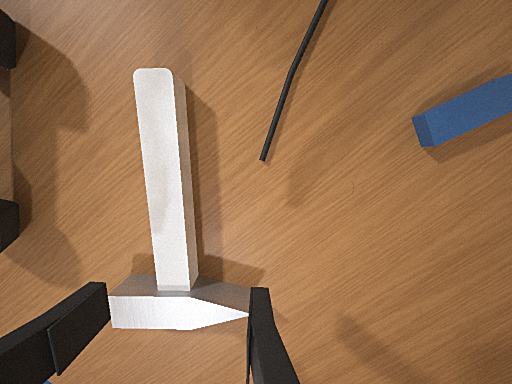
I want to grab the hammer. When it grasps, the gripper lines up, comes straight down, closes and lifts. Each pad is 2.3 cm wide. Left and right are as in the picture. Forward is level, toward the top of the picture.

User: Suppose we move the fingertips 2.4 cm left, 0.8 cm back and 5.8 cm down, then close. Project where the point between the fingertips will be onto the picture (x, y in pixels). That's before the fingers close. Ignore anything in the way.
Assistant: [179, 259]

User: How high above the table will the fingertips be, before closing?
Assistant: 0.5 cm

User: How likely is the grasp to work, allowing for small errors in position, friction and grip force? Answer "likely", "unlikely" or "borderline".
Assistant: likely
